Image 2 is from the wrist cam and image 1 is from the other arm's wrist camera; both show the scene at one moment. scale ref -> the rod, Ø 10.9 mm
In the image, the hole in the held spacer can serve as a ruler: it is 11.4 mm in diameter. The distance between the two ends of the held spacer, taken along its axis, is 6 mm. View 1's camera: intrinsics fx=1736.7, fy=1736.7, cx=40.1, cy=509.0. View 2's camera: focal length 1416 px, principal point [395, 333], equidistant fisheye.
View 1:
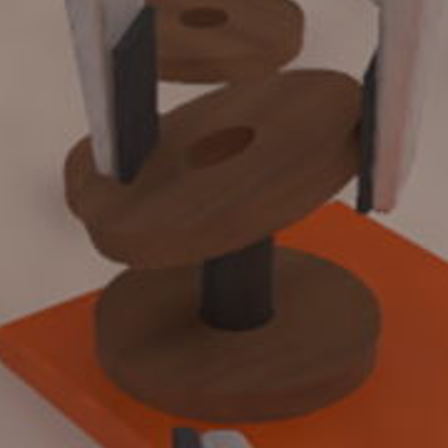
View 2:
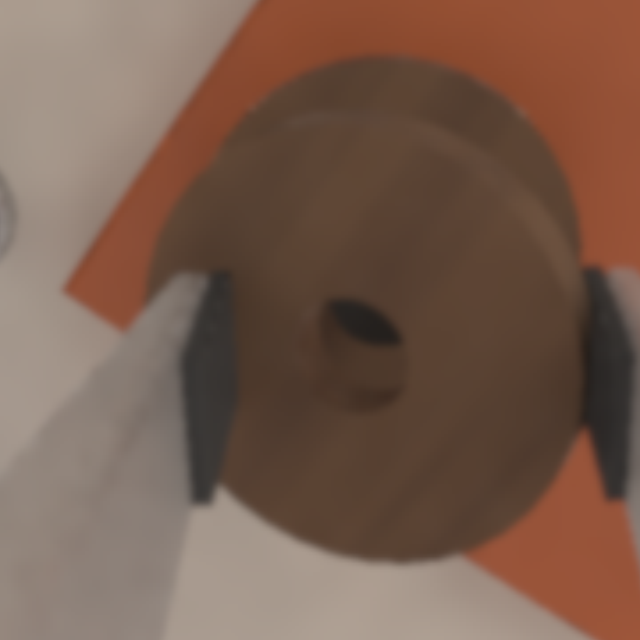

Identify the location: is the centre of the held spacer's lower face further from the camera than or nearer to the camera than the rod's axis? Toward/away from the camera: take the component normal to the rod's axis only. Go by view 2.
further

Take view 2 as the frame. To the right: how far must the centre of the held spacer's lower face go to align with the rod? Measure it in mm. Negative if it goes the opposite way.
0.8

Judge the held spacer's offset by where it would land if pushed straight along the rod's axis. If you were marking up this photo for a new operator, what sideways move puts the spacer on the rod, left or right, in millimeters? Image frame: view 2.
Right, 0.8 mm

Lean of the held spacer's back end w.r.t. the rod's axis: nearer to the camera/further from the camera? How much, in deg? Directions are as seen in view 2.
further, 5°

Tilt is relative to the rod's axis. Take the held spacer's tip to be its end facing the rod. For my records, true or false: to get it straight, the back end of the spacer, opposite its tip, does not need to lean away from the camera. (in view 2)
True

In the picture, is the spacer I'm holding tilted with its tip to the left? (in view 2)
No

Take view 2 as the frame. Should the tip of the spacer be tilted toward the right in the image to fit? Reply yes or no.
no
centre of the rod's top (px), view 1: [238, 227]
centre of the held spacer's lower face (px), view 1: [231, 182]
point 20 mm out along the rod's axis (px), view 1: [241, 100]
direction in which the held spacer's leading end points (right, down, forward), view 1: [0.40, 0.76, 0.51]
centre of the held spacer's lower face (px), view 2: [374, 334]
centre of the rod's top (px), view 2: [383, 295]
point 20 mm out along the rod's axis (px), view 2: [381, 361]
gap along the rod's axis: 7.9 mm
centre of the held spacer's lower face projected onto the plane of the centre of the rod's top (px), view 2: [375, 309]
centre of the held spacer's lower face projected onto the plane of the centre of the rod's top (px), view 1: [230, 231]

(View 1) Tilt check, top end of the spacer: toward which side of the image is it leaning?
Left
